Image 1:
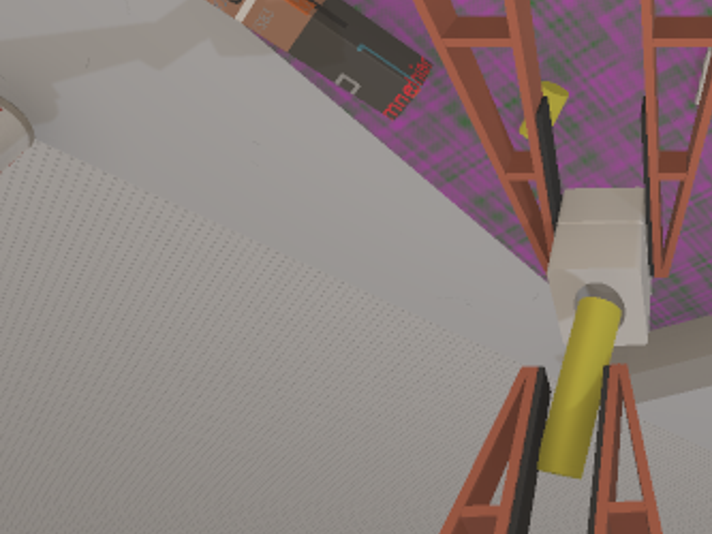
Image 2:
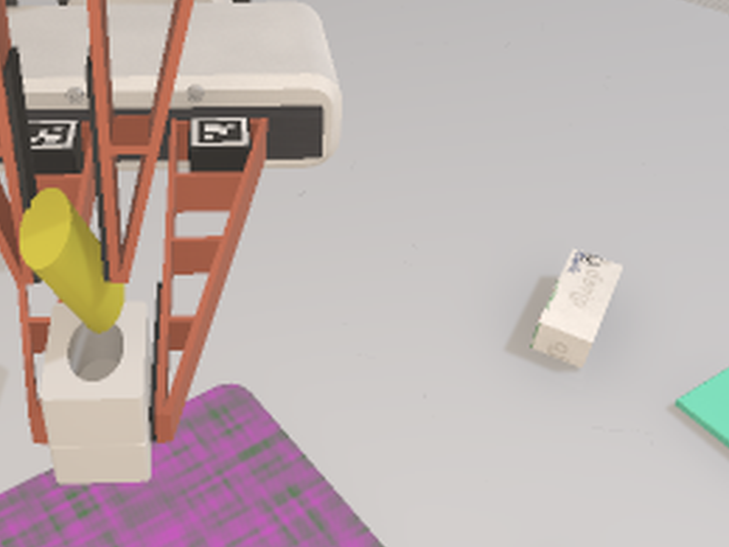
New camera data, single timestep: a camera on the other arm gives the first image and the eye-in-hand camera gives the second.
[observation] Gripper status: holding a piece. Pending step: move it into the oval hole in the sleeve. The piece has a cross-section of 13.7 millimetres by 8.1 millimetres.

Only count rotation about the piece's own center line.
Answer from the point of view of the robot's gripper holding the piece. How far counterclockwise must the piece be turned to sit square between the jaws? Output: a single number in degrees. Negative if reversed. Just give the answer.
6
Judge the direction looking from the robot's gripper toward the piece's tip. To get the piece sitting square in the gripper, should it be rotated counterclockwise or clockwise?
Counterclockwise
